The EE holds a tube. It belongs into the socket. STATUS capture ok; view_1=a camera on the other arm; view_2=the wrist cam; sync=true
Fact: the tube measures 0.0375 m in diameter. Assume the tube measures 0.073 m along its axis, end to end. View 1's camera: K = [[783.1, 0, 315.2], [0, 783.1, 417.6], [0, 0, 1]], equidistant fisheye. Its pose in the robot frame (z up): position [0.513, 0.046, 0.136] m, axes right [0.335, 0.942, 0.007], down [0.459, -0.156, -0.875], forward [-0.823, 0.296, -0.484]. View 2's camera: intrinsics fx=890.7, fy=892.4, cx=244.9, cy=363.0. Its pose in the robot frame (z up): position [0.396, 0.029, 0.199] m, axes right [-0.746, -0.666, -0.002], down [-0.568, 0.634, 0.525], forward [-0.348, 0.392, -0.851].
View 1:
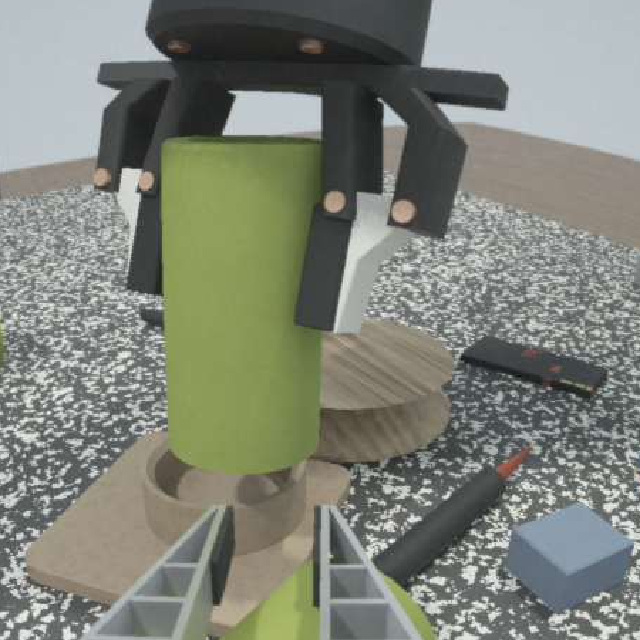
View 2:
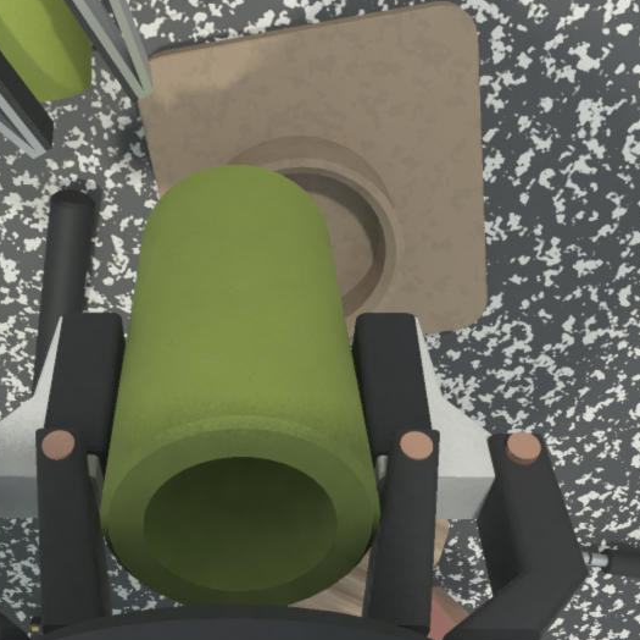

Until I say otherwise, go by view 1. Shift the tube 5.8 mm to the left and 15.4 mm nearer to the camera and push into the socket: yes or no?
No. That move goes the wrong way. Tilt the tube's back end 2 deg to the left and 5 deg nearer to the camera, pivoting on its tip. Move the tube 5.8 mm to the left and 15.4 mm further from the camera. Then guide it straight in.
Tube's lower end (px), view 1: (243, 439)
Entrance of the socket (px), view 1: (222, 461)
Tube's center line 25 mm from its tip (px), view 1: (243, 343)
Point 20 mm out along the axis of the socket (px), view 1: (218, 397)
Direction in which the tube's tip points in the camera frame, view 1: [-0.04, 0.91, 0.40]
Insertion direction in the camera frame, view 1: [-0.01, 0.87, 0.48]
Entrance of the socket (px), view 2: (299, 260)
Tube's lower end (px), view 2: (236, 252)
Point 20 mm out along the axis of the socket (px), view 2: (304, 303)
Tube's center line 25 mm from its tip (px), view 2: (237, 323)
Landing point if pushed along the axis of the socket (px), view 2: (236, 221)
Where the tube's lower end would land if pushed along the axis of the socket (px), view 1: (245, 491)
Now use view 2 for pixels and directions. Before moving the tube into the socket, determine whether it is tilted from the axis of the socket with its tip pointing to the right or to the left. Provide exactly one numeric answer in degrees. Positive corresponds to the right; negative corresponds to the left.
-1
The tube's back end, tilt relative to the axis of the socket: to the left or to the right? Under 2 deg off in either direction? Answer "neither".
neither
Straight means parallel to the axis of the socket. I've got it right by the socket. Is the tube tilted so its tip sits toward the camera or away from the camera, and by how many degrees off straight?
Tip toward the camera, 5°
